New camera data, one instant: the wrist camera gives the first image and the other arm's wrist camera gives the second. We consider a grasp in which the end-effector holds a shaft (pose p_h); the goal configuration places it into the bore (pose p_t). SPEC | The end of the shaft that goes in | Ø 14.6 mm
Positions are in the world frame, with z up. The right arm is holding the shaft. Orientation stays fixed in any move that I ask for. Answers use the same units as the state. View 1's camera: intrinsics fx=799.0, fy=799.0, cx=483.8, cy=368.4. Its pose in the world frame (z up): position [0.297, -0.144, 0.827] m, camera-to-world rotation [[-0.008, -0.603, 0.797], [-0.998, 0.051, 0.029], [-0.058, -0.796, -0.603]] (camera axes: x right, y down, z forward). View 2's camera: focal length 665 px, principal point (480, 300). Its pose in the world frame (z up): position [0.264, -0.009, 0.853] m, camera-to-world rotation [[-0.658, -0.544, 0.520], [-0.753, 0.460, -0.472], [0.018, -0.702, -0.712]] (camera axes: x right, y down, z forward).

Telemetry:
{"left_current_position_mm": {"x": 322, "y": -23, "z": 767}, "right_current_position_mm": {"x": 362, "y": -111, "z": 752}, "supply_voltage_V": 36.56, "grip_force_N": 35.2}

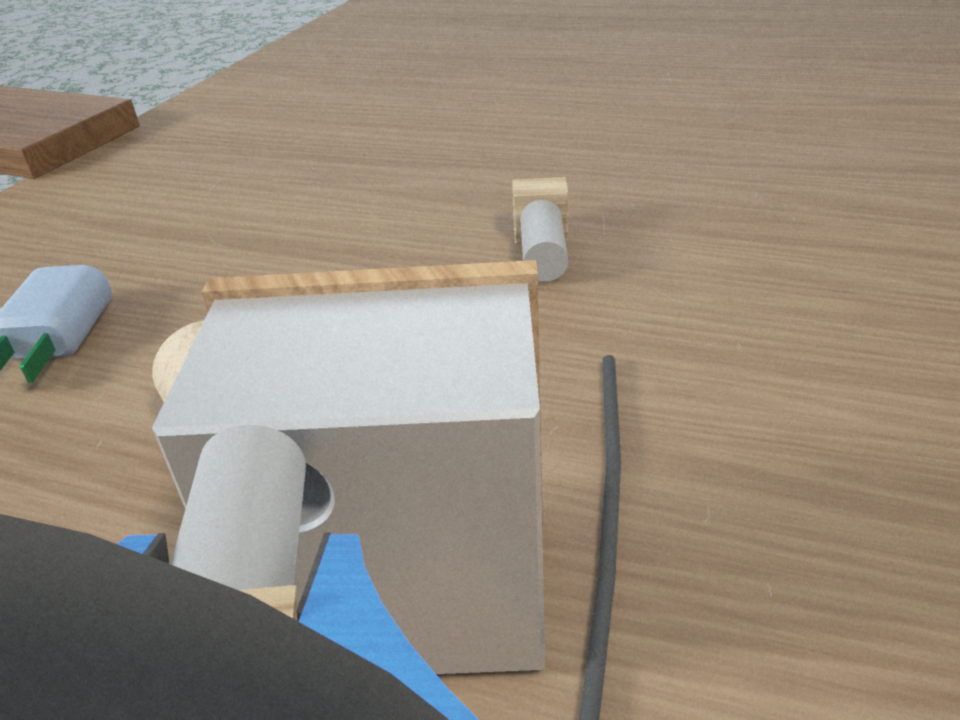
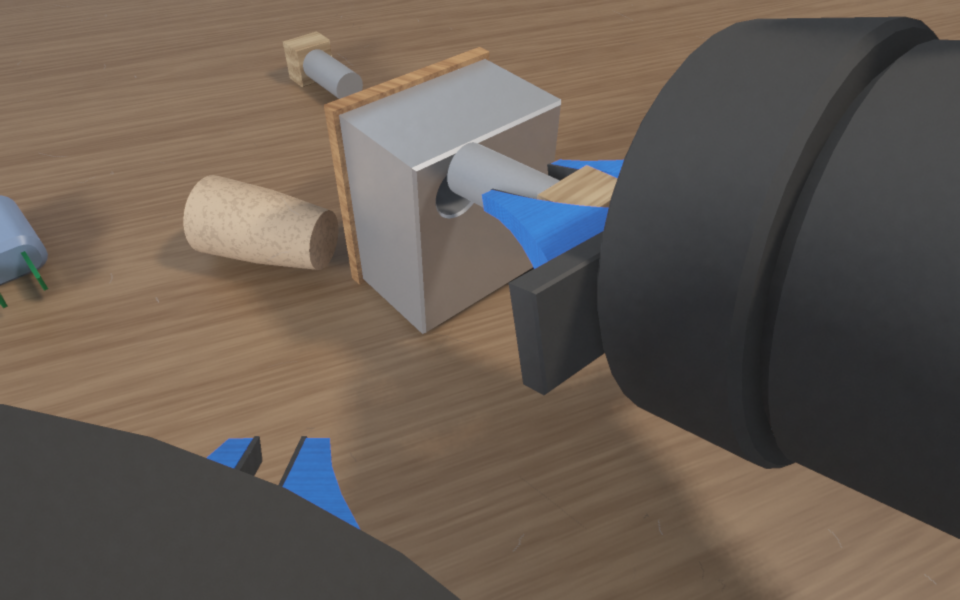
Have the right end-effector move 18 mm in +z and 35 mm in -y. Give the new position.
{"x": 362, "y": -146, "z": 770}
